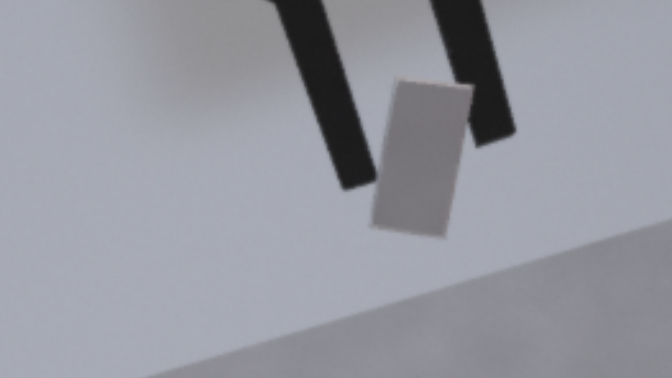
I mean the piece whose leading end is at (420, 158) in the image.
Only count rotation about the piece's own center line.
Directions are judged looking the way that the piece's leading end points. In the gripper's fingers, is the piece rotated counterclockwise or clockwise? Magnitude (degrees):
Counterclockwise, 27.2 degrees
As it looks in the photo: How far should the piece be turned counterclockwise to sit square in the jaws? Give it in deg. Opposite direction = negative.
27.2
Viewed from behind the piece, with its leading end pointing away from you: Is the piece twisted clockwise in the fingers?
No
